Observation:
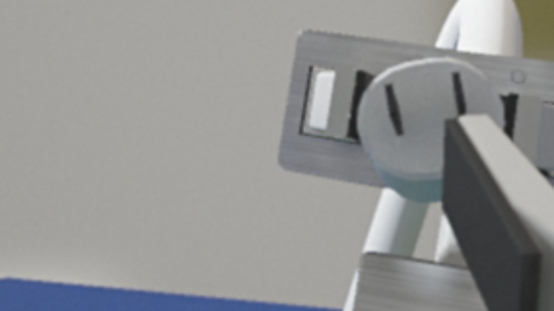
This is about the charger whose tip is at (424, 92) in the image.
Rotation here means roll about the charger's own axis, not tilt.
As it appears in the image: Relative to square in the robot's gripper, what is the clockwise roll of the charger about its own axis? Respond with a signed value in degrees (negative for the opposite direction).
-19
